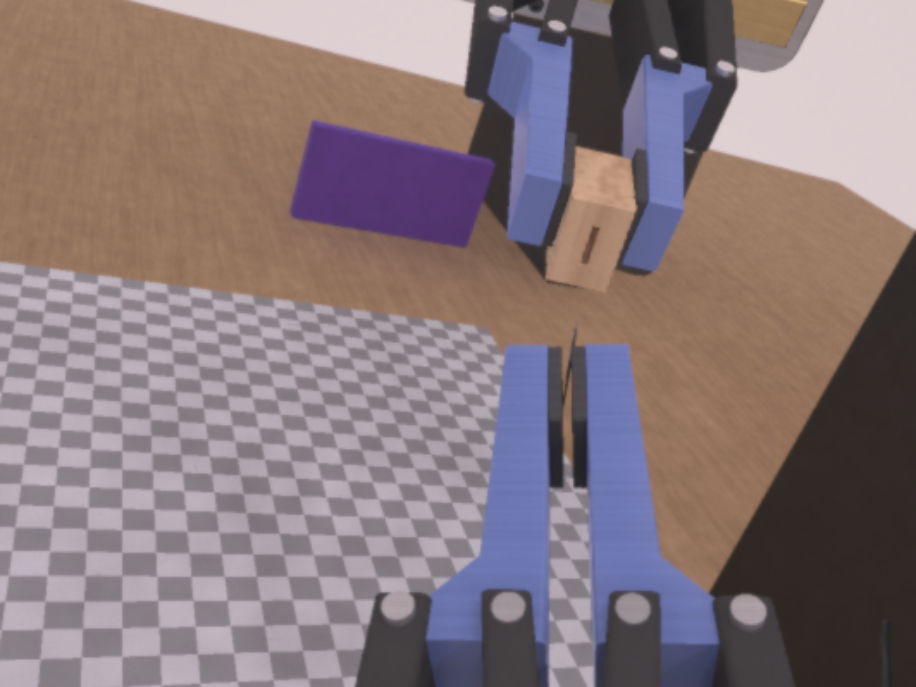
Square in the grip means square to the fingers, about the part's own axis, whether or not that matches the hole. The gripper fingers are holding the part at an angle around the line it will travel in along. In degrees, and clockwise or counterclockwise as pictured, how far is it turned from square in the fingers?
11 degrees, clockwise
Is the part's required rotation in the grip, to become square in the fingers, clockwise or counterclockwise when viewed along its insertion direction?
Counterclockwise
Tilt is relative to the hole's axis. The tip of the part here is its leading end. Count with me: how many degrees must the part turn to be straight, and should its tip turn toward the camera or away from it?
18 degrees, toward the camera.
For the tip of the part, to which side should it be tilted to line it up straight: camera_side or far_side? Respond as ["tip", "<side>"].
["tip", "camera_side"]
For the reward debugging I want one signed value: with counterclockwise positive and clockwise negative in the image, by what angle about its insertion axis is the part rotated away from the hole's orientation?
6°
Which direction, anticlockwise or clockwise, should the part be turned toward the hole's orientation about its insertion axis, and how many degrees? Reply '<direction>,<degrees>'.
clockwise,6
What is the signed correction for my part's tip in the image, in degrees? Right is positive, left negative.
-3°
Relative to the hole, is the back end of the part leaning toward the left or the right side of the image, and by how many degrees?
Toward the left side, 3 degrees
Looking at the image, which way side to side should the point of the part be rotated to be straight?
Left
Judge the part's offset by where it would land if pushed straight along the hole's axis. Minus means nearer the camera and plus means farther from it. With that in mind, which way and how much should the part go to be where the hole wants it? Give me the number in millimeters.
-11.8 mm
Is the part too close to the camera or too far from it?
Too far
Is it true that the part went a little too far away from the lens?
Yes
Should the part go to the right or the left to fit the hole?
It should go to the right.
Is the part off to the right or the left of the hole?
It's off to the left.
